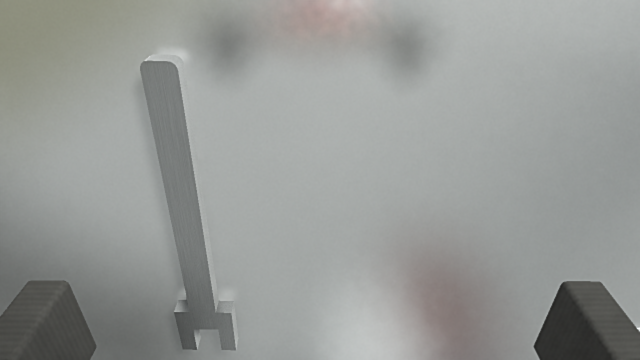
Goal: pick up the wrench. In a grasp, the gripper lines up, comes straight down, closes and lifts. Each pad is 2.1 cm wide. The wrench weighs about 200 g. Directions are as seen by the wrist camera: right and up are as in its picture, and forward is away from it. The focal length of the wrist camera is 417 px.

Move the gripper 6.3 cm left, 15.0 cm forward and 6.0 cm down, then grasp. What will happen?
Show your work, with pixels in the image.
Open fingertips: (121, 334) and (304, 334)
Their height above the table: 0.6 cm
Way in: clear.
The fingers overlap it by 0.3 cm from their tips.
Width at the pads: 3.1 cm
Once gripped, the pads press on it head-on.
Weight: about 200 g
Center of mass: (193, 245), 6.6 cm horizontally from the middle of where it's gripped
The pads can hold that.
Answer: It's held firmly, and lifts cleanly.
